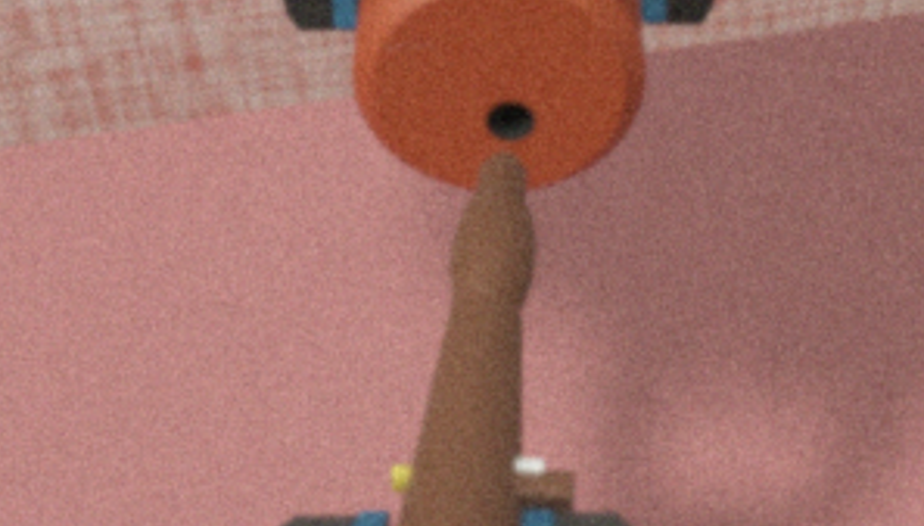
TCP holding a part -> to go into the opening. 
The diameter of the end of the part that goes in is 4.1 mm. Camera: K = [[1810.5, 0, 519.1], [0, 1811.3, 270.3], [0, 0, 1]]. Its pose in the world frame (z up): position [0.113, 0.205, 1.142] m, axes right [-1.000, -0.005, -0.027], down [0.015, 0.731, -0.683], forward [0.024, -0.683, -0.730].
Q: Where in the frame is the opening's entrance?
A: (510, 121)
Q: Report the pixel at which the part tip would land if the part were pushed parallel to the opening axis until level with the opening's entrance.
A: (505, 110)
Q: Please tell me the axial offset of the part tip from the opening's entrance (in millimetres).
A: 7.2
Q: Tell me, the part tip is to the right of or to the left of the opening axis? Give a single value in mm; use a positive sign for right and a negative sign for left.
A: -0.4
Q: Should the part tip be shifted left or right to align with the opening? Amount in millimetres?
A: 0.4 mm right
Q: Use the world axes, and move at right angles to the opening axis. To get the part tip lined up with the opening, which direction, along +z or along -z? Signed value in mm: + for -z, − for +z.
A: 1.2
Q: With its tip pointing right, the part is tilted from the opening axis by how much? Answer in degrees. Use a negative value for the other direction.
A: 3
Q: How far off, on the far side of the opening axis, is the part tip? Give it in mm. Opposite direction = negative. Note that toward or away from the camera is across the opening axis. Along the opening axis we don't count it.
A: -1.2
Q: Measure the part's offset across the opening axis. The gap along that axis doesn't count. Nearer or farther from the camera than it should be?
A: nearer
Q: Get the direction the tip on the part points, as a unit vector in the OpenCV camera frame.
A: [0.07, -0.64, 0.76]
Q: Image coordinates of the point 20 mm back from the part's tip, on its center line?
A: (485, 317)
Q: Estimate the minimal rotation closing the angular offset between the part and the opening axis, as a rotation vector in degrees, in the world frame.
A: [-2, 0, 3]
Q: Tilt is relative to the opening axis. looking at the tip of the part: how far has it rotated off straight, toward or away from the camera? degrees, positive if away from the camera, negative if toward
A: +2°
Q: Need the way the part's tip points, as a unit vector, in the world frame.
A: [-0.06, -0.99, -0.12]
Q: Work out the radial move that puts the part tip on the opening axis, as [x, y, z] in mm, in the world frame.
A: [-0.4, 0.1, -1.2]
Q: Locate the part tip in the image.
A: (504, 162)
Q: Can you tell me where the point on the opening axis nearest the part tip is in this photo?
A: (509, 172)
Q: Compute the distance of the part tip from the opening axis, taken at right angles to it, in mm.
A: 1.2
